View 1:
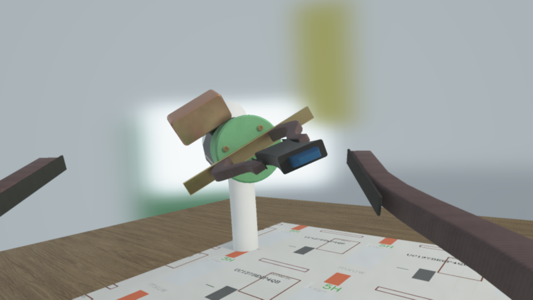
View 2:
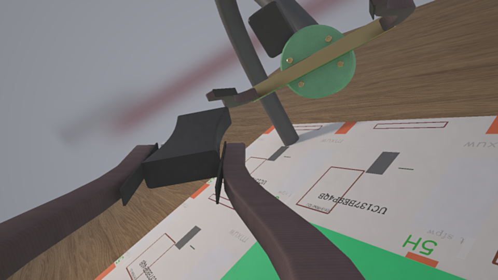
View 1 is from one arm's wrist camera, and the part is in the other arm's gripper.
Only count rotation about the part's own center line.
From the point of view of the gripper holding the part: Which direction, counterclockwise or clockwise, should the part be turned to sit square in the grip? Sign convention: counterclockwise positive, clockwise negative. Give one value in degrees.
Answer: -10

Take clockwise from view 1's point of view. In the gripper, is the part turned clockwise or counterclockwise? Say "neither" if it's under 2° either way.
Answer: Clockwise

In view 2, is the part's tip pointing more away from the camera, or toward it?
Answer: Away

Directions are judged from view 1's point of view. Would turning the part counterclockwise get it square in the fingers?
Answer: Yes
